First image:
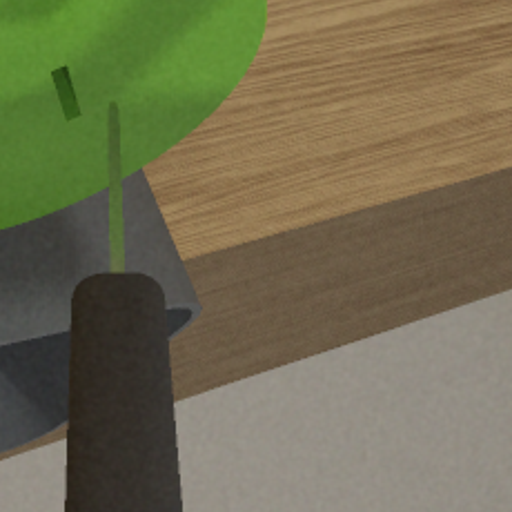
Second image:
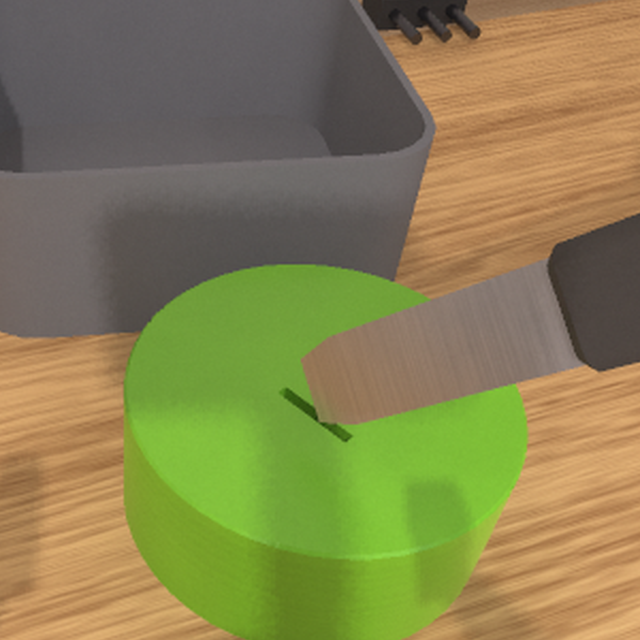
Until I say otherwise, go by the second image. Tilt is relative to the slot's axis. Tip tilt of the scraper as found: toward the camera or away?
As found, the tip is tilted 13° away from the camera.

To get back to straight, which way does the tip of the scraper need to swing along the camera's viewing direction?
Toward the camera

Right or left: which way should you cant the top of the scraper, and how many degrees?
Left, 42 degrees

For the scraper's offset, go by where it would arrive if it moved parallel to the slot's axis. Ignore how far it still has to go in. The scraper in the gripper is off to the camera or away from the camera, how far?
To the camera, 3.6 mm.

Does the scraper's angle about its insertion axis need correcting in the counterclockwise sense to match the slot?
Yes.

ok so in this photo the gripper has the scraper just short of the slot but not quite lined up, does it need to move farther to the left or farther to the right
farther to the right
